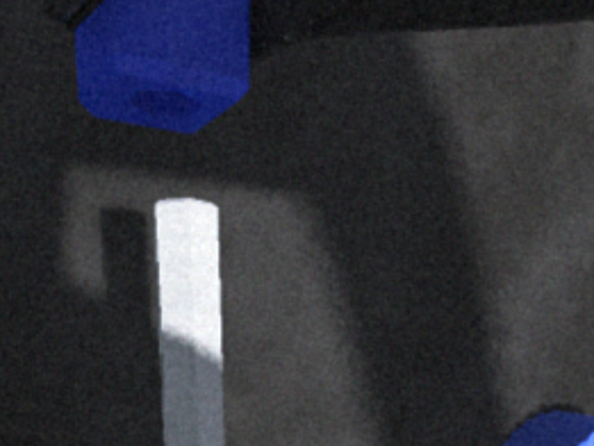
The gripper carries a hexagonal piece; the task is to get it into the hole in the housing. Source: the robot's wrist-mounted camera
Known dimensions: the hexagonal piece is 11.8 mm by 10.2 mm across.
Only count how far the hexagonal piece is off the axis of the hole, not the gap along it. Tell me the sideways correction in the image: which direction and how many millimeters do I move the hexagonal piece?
Left, 2.7 mm
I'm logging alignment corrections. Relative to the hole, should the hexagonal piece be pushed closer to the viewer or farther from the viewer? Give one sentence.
It should be pushed closer to the viewer.
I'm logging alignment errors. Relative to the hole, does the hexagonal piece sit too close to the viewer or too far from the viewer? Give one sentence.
It sits too far from the viewer.
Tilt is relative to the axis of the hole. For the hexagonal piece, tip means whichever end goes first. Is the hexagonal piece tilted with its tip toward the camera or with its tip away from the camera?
It's tilted 3° with its tip away from the camera.
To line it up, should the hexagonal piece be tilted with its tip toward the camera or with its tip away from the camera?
Tilt it 3° with its tip toward the camera.
